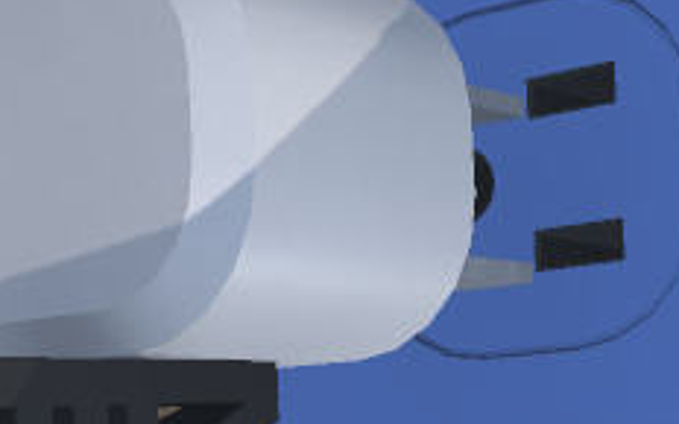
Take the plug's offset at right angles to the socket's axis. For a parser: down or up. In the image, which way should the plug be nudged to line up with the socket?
up
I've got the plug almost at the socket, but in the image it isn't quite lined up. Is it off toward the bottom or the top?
bottom
